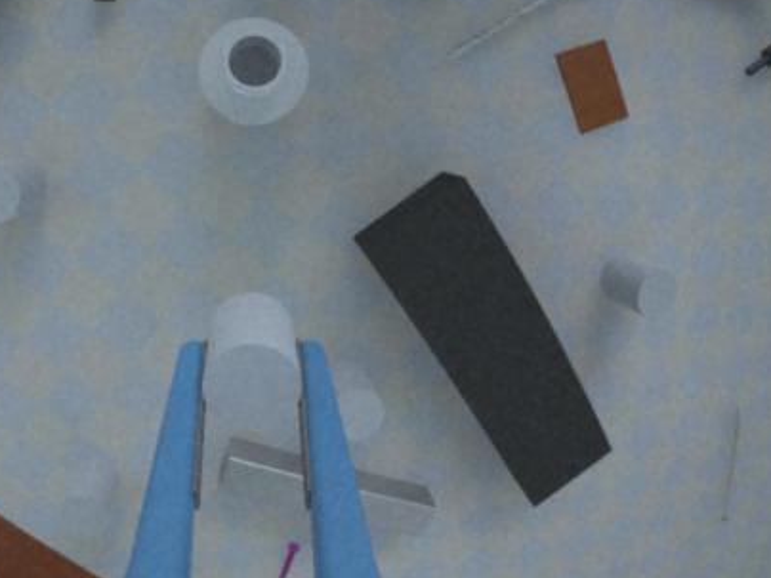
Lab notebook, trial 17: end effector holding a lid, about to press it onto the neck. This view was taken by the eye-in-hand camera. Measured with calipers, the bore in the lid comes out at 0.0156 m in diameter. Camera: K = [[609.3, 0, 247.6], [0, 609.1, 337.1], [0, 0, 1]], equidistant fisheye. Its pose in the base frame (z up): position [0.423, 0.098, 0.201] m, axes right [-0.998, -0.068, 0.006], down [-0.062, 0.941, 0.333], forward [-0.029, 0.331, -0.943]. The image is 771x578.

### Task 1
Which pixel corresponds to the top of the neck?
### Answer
[254, 61]
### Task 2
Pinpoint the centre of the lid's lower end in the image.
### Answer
[251, 330]
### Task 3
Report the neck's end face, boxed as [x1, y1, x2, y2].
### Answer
[222, 30, 287, 92]
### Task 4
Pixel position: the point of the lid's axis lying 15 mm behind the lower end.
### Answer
[251, 358]
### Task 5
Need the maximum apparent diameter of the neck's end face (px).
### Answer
65
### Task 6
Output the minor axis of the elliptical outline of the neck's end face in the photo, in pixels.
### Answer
62
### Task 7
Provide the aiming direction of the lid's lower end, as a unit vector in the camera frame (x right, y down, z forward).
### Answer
[0.00, -0.42, 0.91]
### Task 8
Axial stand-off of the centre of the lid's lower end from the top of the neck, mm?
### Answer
Unclear when looking along the axis: roughly 0 to 9 mm. A look from the side would help.
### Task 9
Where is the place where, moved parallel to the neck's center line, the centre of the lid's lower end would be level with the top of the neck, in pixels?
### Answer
[251, 324]
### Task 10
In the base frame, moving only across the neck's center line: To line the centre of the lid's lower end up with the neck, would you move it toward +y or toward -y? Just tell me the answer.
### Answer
-y
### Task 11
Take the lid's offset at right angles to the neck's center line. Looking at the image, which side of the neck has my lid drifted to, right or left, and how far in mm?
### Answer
Left, 0.7 mm
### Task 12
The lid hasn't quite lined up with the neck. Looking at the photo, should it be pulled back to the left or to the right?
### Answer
It should be pulled back to the right.
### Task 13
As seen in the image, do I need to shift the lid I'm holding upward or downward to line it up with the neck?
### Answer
upward
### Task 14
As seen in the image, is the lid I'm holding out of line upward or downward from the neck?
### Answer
downward
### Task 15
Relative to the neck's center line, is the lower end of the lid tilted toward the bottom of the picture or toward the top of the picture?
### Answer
up
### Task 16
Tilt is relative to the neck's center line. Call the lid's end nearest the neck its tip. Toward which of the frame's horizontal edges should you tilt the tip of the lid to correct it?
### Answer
Toward the bottom edge
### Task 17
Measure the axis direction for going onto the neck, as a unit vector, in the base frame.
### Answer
[0.00, 0.00, -1.00]
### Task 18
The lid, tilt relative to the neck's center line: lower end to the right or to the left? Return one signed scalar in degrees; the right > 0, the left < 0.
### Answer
+1
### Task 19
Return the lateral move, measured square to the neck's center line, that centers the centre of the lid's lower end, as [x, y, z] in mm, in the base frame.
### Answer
[3.7, -64.0, 0.0]
